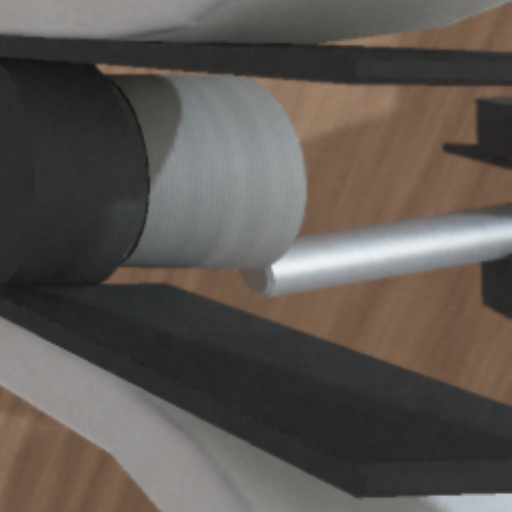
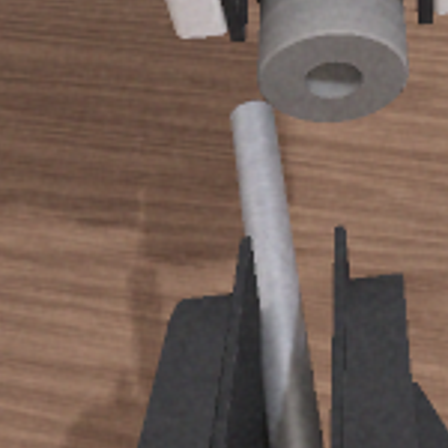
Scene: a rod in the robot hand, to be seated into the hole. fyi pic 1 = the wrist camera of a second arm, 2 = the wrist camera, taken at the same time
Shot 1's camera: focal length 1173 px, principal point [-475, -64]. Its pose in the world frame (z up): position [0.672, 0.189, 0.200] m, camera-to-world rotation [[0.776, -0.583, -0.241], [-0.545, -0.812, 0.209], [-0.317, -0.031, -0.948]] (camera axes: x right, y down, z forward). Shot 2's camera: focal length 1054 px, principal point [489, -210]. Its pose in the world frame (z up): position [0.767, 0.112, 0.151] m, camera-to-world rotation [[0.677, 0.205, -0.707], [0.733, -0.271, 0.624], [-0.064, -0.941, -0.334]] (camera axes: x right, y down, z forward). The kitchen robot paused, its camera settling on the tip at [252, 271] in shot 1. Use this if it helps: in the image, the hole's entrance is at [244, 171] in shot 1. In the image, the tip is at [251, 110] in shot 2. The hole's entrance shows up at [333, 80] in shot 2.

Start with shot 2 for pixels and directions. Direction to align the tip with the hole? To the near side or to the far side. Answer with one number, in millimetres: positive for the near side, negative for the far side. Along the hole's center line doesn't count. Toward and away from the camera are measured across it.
2.6

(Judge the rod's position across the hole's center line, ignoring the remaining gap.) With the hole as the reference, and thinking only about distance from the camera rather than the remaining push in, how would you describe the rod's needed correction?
Closer to the camera

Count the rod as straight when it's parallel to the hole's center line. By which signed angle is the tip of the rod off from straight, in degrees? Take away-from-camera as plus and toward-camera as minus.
-2°

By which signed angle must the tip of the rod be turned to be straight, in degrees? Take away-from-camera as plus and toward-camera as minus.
+2°

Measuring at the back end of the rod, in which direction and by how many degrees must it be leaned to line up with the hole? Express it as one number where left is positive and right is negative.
+9°
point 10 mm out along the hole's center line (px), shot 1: [362, 172]
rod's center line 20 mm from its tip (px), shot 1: [467, 236]
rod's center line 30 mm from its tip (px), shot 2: [292, 418]
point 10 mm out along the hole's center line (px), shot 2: [335, 165]
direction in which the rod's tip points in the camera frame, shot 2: [-0.28, -0.65, 0.71]
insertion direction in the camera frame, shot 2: [-0.13, -0.62, 0.77]
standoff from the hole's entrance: 1.5 mm
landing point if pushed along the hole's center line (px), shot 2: [252, 98]
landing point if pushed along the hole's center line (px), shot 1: [234, 271]

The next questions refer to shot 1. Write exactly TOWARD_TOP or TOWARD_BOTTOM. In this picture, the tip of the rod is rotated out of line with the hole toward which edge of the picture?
TOWARD_BOTTOM

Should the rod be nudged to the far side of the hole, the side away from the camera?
No

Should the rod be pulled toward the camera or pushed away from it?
pulled

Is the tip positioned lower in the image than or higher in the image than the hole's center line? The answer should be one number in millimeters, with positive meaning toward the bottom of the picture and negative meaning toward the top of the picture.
8.3

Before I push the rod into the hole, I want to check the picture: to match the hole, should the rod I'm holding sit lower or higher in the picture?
higher
